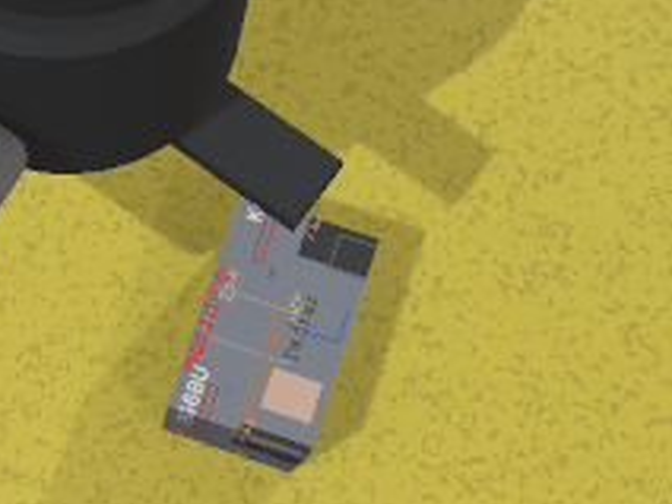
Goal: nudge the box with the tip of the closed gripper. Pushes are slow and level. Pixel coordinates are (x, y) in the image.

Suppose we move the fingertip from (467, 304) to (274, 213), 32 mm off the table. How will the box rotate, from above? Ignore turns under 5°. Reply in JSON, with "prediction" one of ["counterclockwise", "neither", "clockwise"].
{"prediction": "counterclockwise"}
